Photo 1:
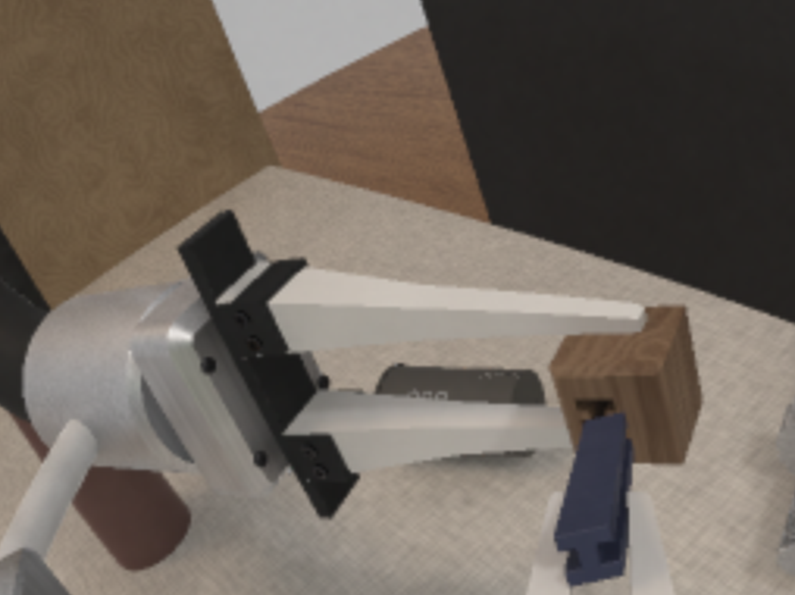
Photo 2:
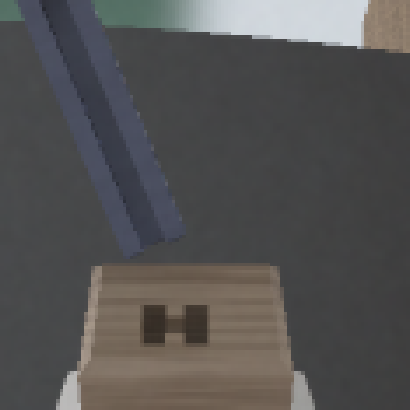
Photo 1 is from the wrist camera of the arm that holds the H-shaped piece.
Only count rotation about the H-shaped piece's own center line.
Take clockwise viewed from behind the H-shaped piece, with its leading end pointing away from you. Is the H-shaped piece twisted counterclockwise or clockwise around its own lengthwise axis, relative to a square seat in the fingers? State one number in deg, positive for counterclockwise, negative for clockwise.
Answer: 14.5
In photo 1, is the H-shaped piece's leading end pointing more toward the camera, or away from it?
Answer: away
